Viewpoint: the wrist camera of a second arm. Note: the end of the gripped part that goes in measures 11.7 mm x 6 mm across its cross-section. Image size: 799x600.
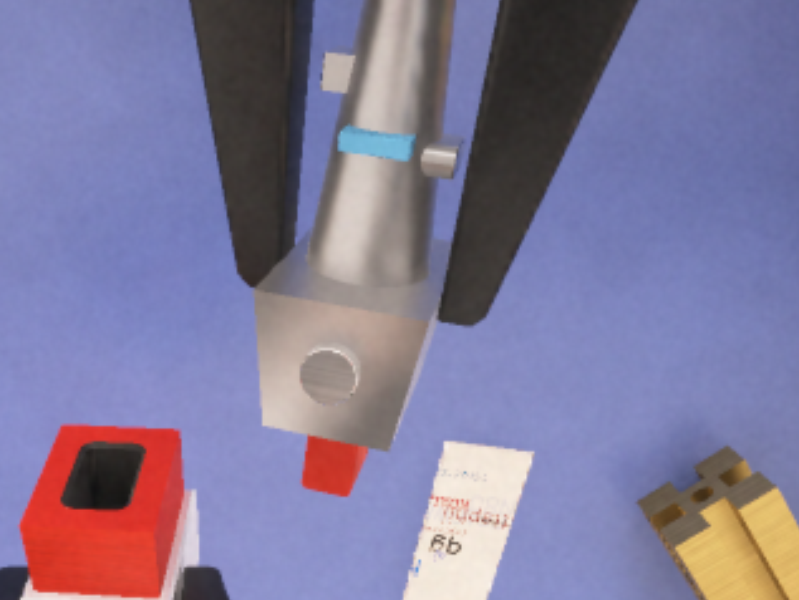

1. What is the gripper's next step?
Tilt the gripped part's tail end 5 degrees left and 6 degrees toward the camera, pivoting on its tip. Roll it 12 degrees counterclockwise, as seen from its tail end. Shift the gripped part 28.9 mm left and 3.6 mm away from the camera. Then slide it straight in.
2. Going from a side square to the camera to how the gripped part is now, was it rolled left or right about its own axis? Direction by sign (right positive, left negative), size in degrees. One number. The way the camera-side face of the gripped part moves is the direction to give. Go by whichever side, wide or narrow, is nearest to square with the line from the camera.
-8
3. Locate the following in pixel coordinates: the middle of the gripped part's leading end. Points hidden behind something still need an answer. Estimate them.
(334, 471)
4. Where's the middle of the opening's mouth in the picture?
(104, 474)
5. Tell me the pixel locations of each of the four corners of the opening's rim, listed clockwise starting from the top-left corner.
(86, 443), (143, 446), (124, 508), (63, 504)
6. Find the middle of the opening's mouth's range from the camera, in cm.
12.1 cm
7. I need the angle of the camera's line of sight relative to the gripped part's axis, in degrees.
61 degrees
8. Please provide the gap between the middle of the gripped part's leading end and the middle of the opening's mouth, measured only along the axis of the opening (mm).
2.0 mm
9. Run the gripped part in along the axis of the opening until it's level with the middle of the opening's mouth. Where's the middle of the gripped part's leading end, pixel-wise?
(333, 484)
